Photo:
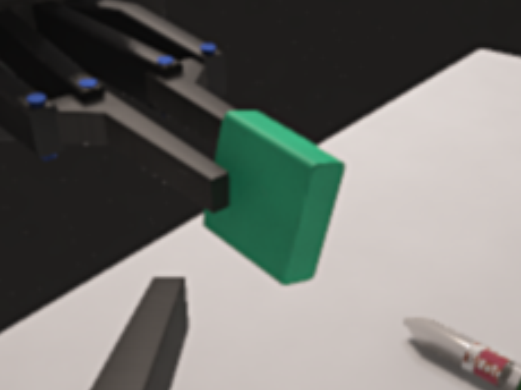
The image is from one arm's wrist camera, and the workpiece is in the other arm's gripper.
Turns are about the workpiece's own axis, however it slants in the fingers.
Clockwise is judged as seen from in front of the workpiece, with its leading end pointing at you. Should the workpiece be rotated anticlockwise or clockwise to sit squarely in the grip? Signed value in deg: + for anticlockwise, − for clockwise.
+17
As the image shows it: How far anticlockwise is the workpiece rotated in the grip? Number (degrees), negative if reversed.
-17
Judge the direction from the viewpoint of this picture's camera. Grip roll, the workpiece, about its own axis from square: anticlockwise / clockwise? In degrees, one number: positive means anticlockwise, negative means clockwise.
-17
